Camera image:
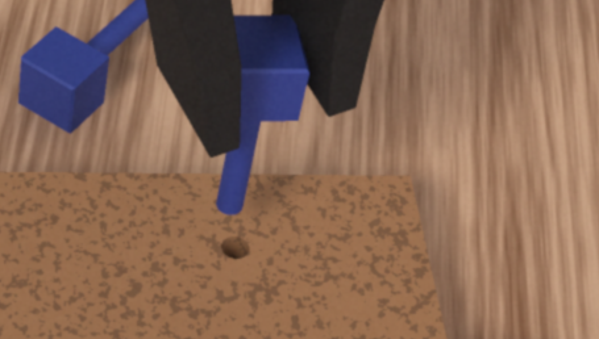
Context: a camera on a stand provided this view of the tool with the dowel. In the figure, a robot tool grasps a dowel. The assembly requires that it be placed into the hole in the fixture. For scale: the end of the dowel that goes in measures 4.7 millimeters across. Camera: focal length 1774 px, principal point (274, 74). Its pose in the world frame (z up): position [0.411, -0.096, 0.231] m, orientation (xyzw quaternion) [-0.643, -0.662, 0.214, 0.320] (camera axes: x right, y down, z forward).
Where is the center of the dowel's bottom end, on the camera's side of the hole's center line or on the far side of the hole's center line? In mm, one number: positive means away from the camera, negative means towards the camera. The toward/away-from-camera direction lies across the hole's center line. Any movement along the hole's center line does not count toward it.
0.3

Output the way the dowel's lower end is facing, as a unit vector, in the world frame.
[0.00, 0.00, -1.00]

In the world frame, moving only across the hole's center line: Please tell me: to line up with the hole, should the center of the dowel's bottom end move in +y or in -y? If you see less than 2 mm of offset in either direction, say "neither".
+y

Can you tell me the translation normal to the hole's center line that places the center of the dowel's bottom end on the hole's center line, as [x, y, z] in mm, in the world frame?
[0.7, 2.4, 0.0]

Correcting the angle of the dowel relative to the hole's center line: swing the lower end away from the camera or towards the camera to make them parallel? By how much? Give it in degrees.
0°

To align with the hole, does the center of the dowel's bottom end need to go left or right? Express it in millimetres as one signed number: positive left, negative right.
-2.5

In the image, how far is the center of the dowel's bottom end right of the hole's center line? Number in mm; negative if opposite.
-2.5
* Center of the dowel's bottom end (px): (229, 204)
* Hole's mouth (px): (235, 247)
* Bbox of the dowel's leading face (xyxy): [216, 194, 243, 215]
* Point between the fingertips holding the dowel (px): (255, 85)
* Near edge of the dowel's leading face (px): (227, 214)
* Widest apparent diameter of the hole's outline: 28 px
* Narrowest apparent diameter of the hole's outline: 22 px
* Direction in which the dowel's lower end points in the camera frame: [-0.15, 0.69, 0.70]
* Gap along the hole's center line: 10.8 mm
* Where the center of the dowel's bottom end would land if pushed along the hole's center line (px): (221, 243)
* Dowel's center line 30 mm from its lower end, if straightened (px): (253, 85)
